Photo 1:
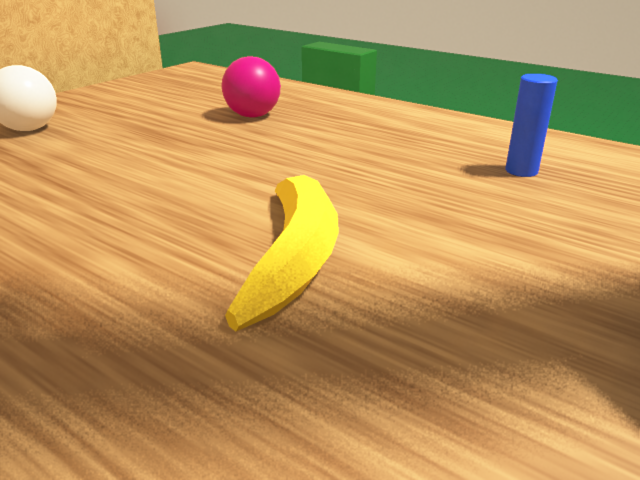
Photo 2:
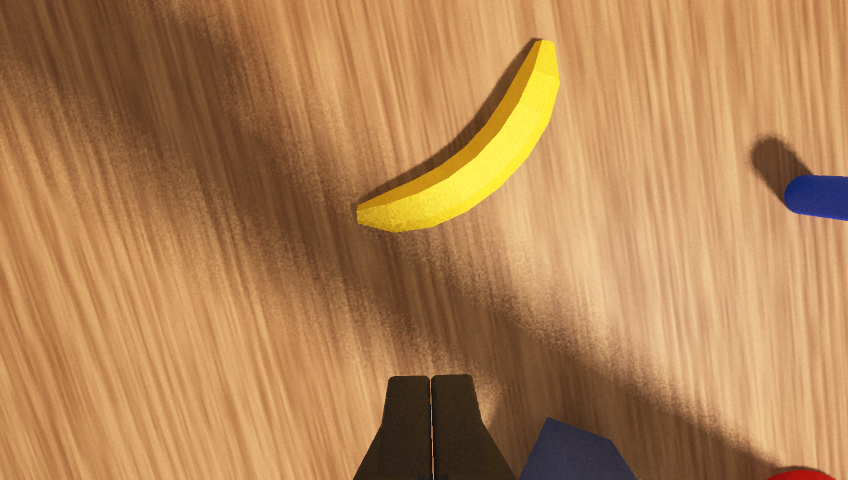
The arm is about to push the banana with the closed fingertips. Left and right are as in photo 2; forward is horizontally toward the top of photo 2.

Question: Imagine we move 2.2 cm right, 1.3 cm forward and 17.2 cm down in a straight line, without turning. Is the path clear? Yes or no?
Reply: Yes
